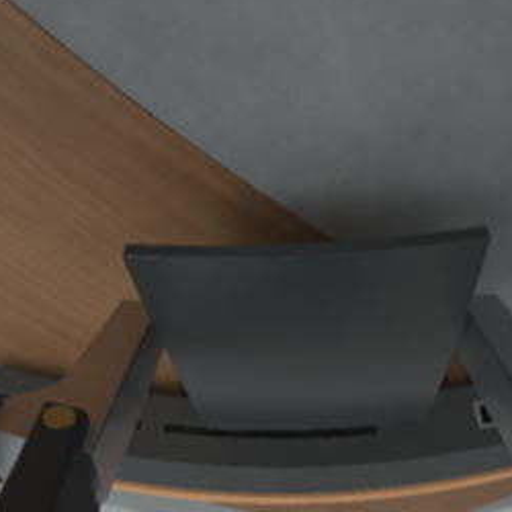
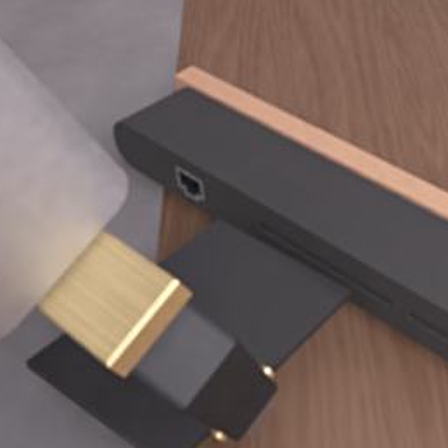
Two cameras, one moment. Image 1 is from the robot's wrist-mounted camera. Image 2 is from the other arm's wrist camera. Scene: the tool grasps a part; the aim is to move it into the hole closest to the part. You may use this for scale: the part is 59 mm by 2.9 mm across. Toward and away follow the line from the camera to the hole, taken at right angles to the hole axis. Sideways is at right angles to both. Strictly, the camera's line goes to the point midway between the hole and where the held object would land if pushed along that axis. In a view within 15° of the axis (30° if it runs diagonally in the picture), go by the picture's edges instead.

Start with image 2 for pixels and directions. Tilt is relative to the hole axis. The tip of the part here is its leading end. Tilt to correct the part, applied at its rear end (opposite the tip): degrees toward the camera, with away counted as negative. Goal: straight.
-3°
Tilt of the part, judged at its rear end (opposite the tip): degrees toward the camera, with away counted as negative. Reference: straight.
3°
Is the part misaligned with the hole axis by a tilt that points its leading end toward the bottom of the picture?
no
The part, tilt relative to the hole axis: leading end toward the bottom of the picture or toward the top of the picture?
up
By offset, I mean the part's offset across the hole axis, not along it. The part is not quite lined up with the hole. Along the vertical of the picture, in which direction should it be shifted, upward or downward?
Downward
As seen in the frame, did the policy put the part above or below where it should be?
Above
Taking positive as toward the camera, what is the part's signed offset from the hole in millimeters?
-7.6 mm
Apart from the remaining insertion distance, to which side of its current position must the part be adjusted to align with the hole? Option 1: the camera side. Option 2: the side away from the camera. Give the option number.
1
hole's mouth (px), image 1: (270, 433)
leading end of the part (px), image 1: (316, 424)
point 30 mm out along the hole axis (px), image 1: (267, 393)
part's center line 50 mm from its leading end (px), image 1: (311, 343)
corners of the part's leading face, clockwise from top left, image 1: (208, 420), (424, 410), (425, 419), (207, 429)
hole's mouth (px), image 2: (322, 262)
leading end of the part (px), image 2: (282, 255)
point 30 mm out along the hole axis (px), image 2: (259, 312)
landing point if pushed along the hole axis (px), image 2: (295, 246)
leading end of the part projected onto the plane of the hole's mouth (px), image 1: (315, 431)
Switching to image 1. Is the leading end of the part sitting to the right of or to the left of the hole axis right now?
right
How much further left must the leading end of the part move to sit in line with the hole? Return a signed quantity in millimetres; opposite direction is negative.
12.5
